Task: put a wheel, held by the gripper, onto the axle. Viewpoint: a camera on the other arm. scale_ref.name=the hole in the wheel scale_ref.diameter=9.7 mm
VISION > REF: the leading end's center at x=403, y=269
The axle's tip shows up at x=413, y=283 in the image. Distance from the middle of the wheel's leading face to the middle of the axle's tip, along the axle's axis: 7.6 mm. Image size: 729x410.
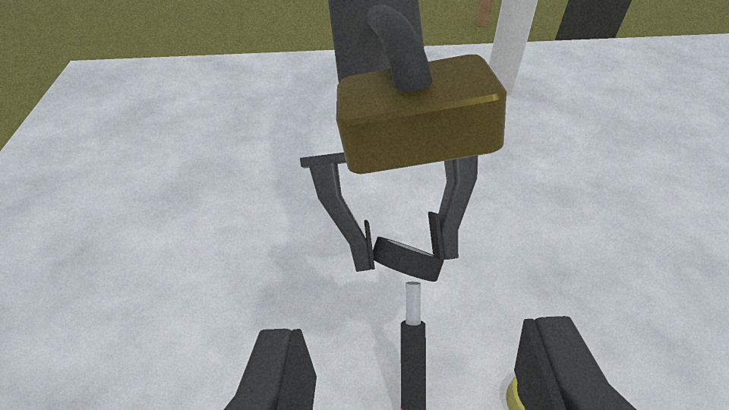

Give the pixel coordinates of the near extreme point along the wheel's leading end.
x=403, y=273
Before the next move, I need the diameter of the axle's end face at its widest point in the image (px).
15 px
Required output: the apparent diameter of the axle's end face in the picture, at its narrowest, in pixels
3 px
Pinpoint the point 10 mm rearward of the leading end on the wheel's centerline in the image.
x=408, y=254
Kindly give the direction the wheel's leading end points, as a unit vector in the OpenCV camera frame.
[-0.33, 0.94, -0.01]
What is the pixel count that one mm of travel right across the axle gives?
1.6
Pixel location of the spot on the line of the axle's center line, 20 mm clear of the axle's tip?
x=413, y=251
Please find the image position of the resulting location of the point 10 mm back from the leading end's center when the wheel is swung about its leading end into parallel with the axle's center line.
x=403, y=253
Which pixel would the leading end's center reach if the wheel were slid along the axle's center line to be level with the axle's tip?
x=403, y=280
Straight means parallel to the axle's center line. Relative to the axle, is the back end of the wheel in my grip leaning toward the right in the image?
Yes
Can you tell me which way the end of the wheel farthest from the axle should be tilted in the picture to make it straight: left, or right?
Left
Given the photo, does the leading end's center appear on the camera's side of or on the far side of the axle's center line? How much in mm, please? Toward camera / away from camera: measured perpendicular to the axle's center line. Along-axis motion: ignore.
Can't tell exactly from this view: somewhere between 2.0 mm to the far side and 14.0 mm to the far side. A closer look or another angle would help.
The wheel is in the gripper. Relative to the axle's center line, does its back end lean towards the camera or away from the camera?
Away
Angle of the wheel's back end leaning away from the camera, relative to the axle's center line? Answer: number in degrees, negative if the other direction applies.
5
